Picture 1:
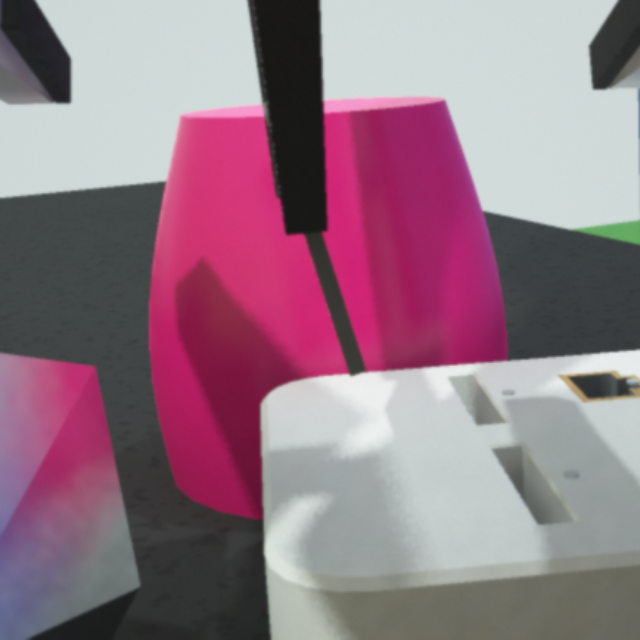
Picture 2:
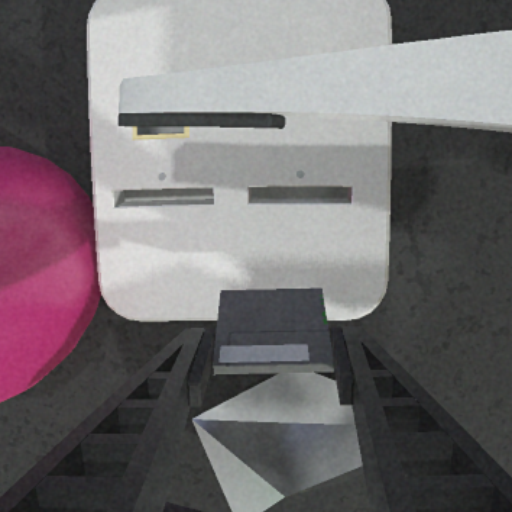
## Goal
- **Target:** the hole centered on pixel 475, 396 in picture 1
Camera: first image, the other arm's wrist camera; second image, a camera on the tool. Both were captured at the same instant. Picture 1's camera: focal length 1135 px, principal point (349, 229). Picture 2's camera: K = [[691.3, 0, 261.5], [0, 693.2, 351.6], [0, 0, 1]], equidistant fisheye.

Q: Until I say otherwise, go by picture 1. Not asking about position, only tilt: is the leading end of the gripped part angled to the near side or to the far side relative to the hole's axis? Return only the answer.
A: Far side
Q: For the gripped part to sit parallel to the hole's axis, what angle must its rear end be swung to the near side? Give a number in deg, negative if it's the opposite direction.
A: -3.7
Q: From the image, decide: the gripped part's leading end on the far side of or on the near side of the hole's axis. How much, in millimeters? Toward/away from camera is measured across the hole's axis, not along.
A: 30.5 mm to the near side
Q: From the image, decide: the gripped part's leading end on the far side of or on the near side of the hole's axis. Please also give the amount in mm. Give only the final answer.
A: 30.5 mm to the near side
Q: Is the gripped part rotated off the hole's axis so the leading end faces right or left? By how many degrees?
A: 13.5° right
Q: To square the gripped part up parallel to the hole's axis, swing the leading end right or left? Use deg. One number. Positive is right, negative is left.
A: -13.5
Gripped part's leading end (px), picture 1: (348, 346)
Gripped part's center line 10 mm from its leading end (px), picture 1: (325, 274)
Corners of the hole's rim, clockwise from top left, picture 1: (446, 374), (472, 372), (507, 421), (477, 424)
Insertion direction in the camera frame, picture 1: [0.06, 0.99, 0.16]
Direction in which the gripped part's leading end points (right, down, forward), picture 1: [0.29, 0.93, 0.20]
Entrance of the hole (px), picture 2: (162, 197)
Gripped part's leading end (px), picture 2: (271, 292)
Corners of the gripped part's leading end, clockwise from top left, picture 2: (220, 289), (321, 287), (321, 295), (220, 297)
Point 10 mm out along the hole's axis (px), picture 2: (155, 202)
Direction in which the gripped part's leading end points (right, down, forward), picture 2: [0.00, -0.55, 0.84]
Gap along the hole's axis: 17.1 mm
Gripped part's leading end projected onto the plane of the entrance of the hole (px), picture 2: (272, 276)
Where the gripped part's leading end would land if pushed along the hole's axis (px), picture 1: (356, 473)
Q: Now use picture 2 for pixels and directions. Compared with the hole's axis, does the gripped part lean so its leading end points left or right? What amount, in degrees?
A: 2.0° left
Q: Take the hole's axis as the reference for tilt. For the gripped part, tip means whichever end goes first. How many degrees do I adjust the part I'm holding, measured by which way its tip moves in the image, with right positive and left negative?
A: 2.0°
